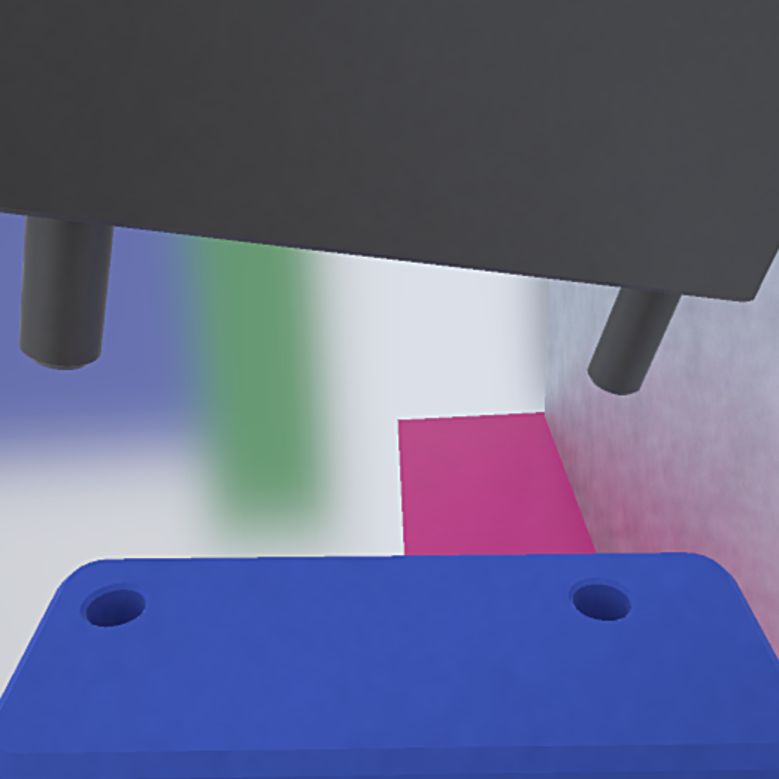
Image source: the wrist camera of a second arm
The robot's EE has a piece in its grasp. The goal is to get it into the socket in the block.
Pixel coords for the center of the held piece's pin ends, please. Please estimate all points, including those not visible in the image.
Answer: (379, 373)

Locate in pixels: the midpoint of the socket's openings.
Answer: (359, 601)

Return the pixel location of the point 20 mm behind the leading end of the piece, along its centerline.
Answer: (462, 75)

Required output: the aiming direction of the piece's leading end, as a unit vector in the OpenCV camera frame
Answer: [-0.26, 0.84, 0.48]

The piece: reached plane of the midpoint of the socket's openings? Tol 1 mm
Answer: No

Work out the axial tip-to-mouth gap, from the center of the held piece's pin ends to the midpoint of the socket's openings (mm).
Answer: 22.9 mm

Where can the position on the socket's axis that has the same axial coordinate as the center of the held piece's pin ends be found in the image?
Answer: (350, 356)

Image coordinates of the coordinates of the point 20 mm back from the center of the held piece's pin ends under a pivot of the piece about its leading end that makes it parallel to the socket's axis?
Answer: (373, 62)

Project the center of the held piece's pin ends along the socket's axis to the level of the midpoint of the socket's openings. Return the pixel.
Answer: (384, 623)

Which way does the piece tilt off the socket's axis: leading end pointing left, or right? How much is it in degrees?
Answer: Left, 15 deg

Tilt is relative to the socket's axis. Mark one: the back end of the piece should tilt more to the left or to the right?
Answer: left

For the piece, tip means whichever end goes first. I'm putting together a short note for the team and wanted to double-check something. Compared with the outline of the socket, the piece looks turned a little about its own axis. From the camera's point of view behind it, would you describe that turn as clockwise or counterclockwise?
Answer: Counterclockwise

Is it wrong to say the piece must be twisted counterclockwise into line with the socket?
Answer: Yes
